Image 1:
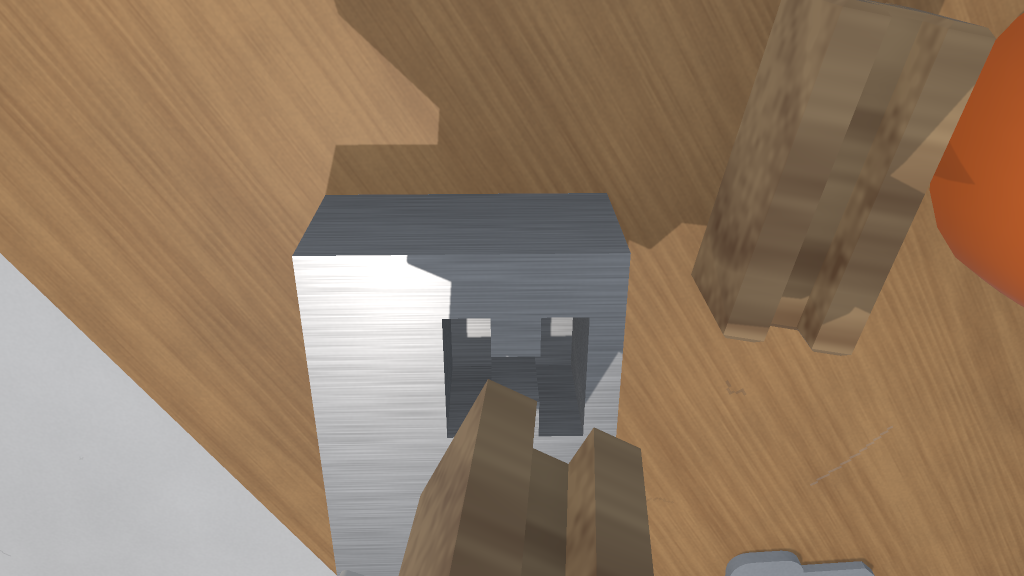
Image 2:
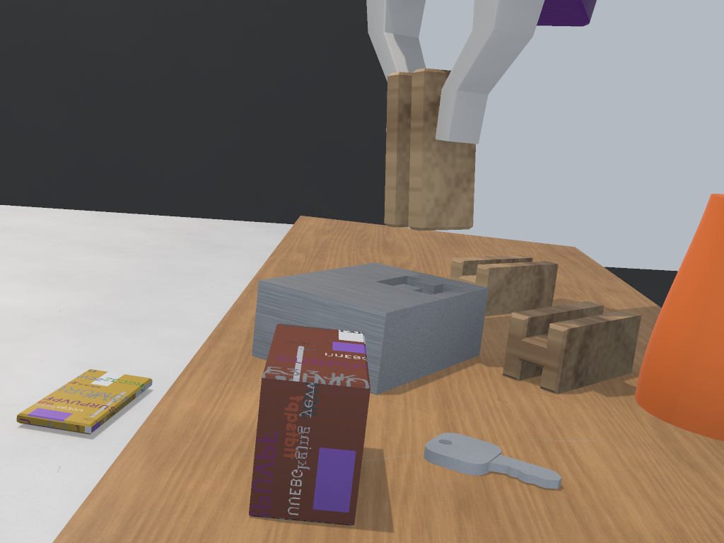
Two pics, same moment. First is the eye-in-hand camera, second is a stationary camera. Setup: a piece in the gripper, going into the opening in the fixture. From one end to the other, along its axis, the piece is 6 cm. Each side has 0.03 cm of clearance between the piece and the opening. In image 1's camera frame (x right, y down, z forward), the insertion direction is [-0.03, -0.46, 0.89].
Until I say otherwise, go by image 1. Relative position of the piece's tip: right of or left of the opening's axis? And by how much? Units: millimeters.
1.1 mm right

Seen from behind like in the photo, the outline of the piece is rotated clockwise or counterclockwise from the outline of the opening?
clockwise

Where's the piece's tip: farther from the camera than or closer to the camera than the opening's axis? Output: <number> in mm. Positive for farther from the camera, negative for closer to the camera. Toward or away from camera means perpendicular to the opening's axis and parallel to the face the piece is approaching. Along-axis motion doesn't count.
0.5

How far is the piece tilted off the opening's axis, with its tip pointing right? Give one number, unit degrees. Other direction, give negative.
6.3

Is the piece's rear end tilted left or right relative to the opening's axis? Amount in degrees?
6.3° left
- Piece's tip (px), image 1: [527, 467]
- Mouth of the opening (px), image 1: [515, 379]
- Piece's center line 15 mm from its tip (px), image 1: [520, 539]
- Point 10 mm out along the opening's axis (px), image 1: [517, 412]
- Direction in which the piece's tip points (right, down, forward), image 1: [0.08, -0.45, 0.89]
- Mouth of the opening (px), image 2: [418, 284]
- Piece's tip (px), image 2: [428, 227]
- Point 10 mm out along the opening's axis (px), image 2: [422, 260]
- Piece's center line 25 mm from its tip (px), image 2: [429, 164]
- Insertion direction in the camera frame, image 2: [-0.11, 0.98, 0.18]
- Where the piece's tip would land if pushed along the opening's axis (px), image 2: [420, 285]
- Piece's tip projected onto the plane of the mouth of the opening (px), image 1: [521, 382]

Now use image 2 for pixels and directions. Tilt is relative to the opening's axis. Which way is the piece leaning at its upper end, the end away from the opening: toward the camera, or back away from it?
Back away from it

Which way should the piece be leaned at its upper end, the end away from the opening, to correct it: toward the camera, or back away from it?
Toward the camera
